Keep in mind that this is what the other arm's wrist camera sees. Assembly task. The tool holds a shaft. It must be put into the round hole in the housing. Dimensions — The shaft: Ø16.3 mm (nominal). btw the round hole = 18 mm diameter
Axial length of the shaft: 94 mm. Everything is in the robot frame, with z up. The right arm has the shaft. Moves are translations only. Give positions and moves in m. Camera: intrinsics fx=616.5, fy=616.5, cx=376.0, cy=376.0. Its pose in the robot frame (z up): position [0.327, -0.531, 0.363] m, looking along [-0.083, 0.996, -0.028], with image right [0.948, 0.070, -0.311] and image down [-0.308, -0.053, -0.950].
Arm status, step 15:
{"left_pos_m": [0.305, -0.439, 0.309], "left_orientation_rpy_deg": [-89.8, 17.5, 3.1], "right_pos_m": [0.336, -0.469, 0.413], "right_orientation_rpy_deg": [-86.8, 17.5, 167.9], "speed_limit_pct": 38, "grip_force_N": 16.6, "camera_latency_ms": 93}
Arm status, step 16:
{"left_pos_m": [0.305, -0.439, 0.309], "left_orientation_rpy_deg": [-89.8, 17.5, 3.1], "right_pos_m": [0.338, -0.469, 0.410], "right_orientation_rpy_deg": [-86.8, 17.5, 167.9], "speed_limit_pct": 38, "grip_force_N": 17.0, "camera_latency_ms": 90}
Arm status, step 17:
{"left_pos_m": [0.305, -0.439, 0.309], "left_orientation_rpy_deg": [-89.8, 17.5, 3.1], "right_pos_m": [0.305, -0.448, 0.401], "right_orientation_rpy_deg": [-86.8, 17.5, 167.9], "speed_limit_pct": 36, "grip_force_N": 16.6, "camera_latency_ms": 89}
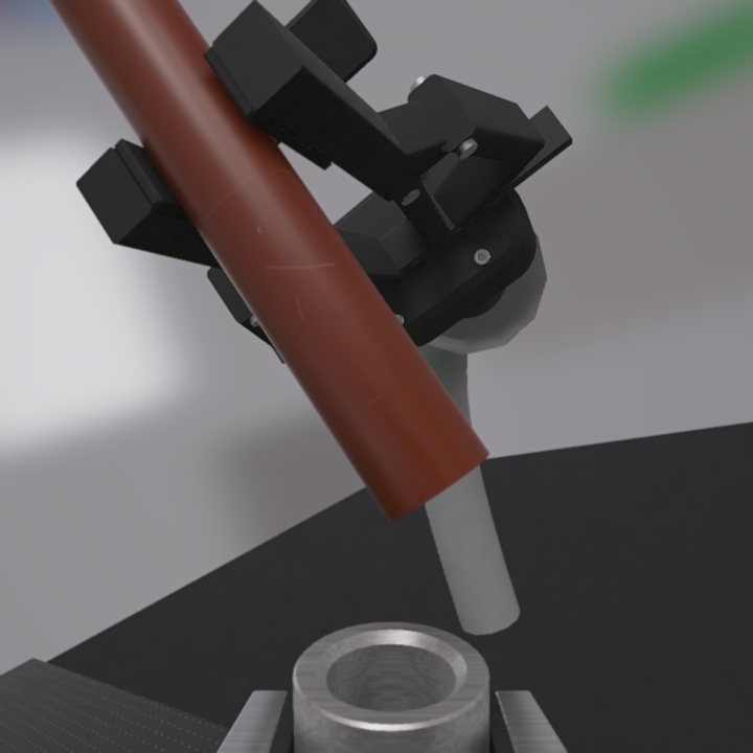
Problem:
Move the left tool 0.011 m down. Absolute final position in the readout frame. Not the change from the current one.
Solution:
[0.305, -0.439, 0.298]
